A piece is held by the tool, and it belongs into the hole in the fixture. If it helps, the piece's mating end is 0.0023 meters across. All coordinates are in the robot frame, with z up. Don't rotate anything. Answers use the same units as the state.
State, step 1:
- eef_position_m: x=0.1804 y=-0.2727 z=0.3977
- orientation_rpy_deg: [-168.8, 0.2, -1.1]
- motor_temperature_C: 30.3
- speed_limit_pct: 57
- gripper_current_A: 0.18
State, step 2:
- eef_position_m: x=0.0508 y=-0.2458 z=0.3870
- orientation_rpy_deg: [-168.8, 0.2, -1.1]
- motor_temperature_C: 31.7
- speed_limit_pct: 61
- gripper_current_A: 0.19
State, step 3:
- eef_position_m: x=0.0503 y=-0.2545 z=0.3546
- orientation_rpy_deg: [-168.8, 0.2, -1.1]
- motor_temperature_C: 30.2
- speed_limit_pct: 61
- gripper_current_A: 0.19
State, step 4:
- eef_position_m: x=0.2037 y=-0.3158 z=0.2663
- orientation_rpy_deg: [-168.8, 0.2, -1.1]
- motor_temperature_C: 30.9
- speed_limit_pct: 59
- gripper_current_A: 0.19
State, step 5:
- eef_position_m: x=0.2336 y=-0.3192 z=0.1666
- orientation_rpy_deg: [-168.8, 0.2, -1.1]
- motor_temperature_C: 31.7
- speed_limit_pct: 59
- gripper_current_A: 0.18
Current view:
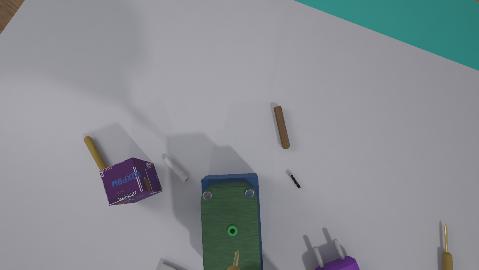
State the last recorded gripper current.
0.18 A
